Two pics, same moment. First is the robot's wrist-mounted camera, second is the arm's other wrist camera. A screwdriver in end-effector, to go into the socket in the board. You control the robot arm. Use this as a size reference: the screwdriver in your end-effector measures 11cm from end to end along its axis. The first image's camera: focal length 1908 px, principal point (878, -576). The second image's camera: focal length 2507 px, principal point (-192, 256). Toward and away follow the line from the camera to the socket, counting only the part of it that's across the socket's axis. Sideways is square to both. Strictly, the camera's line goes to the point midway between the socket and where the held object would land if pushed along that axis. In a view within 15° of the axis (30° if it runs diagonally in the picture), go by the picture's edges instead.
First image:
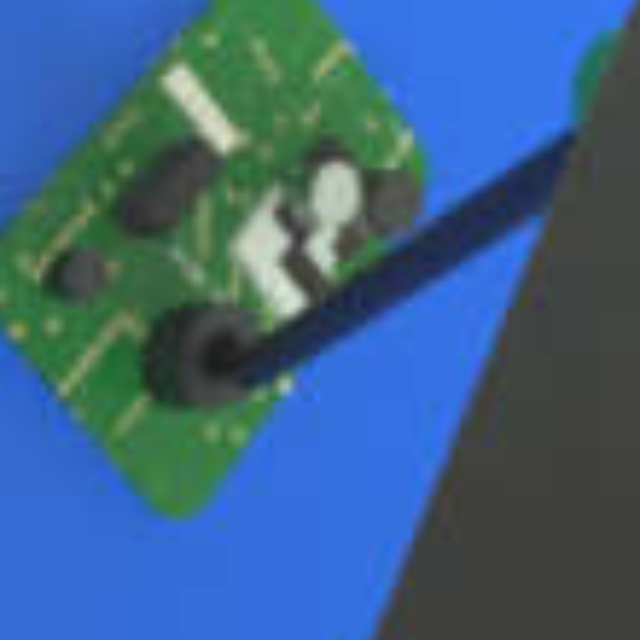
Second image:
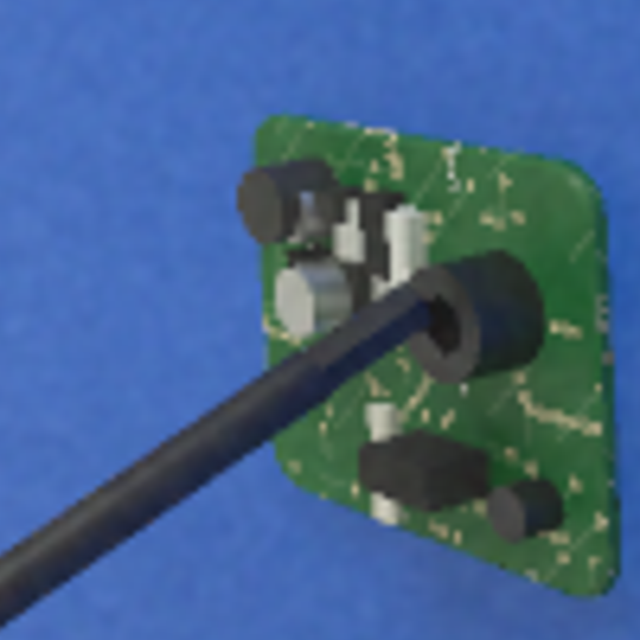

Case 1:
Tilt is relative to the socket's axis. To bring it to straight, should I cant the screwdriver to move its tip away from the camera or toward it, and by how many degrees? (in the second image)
Tip away from the camera, 7°
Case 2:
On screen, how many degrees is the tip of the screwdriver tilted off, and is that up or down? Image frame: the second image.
20°, up
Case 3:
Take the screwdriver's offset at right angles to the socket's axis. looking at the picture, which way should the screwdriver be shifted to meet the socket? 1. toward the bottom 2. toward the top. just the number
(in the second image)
1
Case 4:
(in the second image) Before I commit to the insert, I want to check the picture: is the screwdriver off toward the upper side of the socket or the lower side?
It's off toward the upper side in the picture.
